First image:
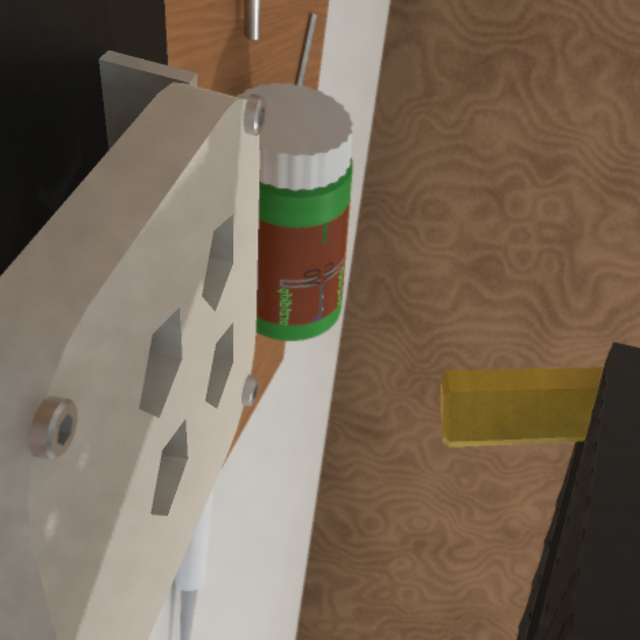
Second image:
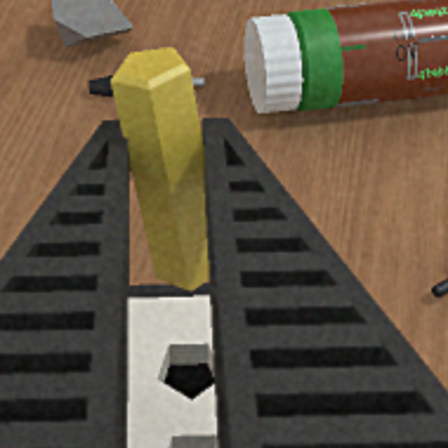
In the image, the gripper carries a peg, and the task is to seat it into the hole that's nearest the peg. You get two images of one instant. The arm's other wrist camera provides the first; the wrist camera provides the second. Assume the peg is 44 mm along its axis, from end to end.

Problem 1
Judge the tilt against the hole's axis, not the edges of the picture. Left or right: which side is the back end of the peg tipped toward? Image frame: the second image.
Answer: Left
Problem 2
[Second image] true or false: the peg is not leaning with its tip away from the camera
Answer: true
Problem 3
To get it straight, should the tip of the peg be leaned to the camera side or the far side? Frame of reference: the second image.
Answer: Lean it 10° to the far side.
